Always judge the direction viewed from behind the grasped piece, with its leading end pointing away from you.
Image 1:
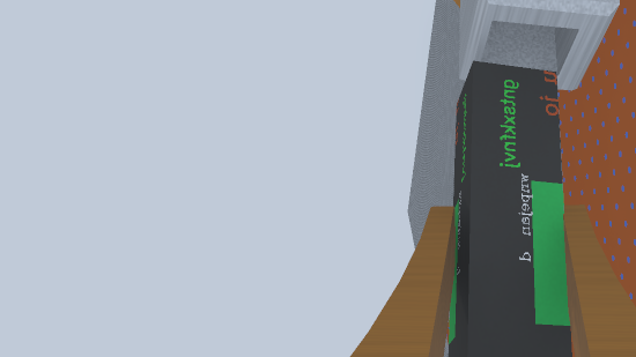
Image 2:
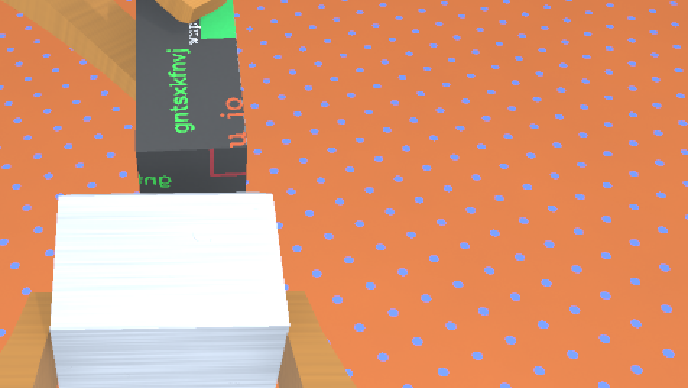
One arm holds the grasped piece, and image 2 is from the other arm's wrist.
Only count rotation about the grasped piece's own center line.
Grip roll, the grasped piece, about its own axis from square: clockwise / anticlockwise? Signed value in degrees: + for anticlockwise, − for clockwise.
-15
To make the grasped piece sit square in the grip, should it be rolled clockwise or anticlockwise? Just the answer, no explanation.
anticlockwise
